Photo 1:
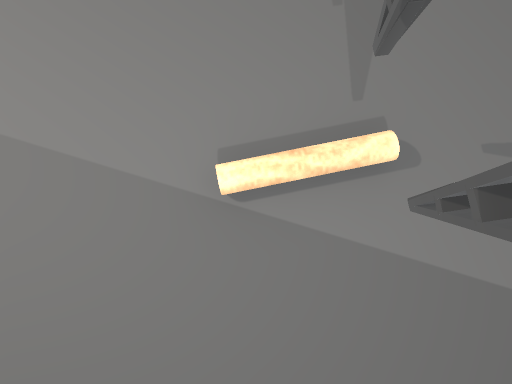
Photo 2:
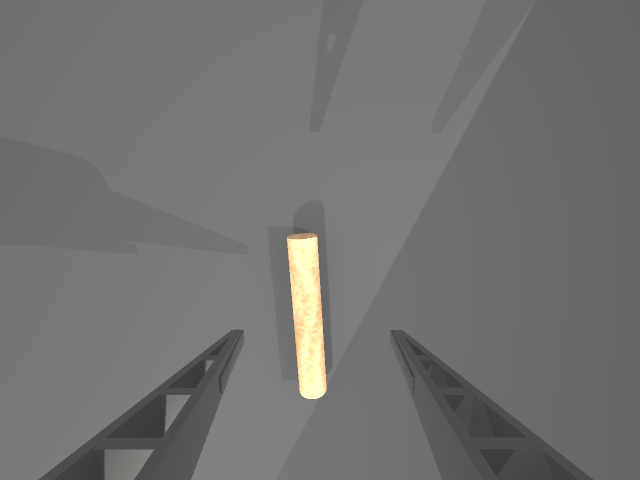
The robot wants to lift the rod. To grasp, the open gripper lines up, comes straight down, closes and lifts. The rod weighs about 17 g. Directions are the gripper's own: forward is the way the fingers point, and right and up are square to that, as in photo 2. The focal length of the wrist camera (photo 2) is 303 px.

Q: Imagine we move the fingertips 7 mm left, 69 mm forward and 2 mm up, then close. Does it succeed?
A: Yes.

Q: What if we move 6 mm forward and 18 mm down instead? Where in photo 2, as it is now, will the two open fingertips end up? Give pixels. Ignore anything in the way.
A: [249, 367] and [384, 367]

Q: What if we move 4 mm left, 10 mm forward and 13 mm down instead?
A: [241, 350] and [373, 350]

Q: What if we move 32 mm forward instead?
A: [259, 303] and [375, 303]

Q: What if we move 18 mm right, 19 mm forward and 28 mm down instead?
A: [293, 367] and [415, 367]
